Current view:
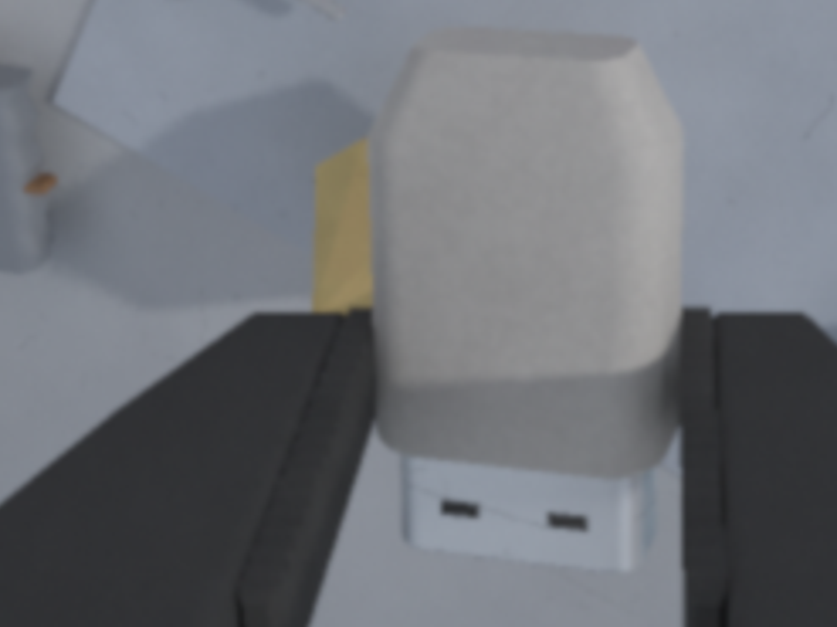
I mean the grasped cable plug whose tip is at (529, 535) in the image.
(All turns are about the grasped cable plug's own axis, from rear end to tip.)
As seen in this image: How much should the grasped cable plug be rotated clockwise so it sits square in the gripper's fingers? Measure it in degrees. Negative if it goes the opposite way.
-12
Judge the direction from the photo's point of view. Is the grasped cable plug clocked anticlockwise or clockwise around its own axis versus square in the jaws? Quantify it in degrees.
clockwise, 12°
